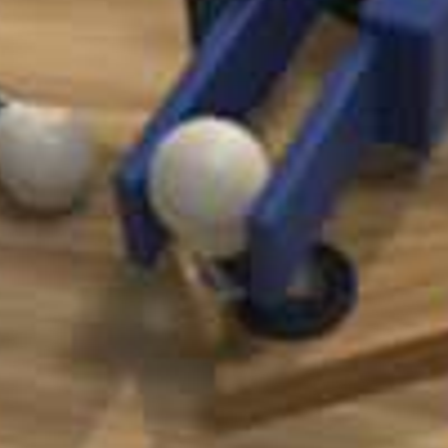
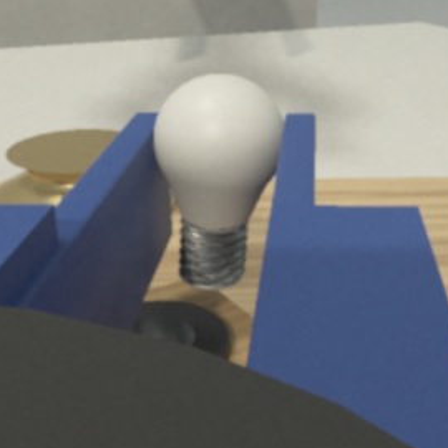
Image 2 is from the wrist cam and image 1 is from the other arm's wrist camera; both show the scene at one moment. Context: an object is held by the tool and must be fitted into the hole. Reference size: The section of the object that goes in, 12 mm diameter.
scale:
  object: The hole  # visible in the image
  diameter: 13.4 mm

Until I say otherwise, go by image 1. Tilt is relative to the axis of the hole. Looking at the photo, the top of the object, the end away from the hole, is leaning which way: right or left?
left
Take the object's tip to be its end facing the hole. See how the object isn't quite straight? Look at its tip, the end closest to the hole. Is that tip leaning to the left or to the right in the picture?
Right
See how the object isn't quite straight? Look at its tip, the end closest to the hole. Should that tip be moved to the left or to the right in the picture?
Left
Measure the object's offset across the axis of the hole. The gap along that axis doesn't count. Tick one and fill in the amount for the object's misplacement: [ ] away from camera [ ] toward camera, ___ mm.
Toward camera, 3 mm
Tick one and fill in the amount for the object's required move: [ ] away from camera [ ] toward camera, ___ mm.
Away from camera, 3 mm
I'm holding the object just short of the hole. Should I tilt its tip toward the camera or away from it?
Away from the camera.
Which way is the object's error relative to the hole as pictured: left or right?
Left
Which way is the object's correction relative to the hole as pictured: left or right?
Right
